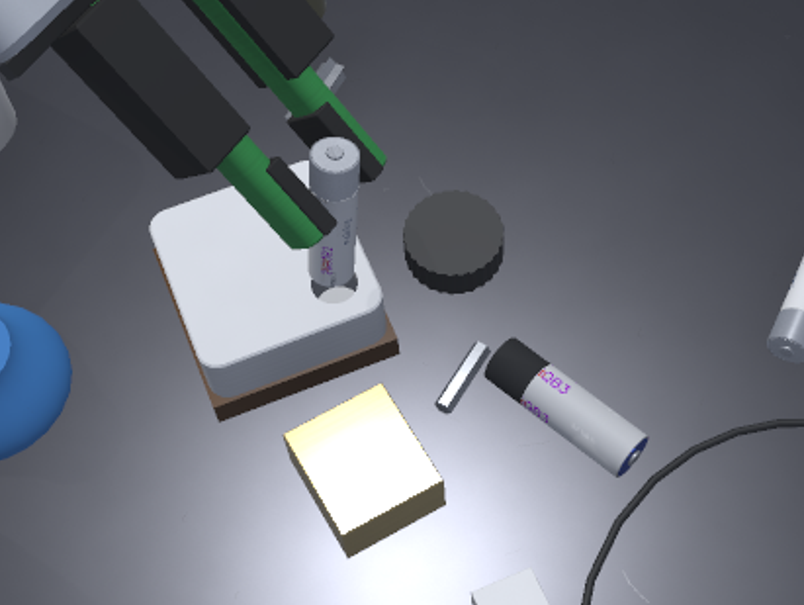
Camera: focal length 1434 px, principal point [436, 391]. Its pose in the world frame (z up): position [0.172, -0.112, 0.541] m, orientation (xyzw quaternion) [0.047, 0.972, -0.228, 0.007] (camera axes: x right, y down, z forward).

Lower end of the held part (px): [331, 269]
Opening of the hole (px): [334, 283]
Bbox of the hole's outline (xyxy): [310, 262, 357, 303]
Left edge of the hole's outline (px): [311, 287]
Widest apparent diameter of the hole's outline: 47 px
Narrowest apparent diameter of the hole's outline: 40 px
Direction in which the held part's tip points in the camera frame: [-0.08, 0.57, 0.82]
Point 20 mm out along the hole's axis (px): [329, 257]
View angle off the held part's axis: 40°
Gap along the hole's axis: 12.7 mm
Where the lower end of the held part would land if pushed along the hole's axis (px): [334, 286]
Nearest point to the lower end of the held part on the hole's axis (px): [331, 266]
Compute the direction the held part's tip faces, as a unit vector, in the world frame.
[0.13, 0.14, -0.98]
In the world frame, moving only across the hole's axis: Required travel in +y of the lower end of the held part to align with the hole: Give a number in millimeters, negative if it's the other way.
-1.4
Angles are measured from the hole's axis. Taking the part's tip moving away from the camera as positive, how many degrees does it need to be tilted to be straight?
7°
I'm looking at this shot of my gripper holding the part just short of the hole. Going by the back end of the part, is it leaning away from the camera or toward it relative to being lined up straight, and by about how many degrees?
Away from the camera, 7°
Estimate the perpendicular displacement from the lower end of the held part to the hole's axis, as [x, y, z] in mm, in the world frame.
[-0.1, -1.4, 0.0]
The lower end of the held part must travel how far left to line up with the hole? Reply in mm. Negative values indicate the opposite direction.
-0.2
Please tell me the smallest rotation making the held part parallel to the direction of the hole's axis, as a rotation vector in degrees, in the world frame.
[-8, 7, 0]
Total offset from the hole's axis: 1.4 mm
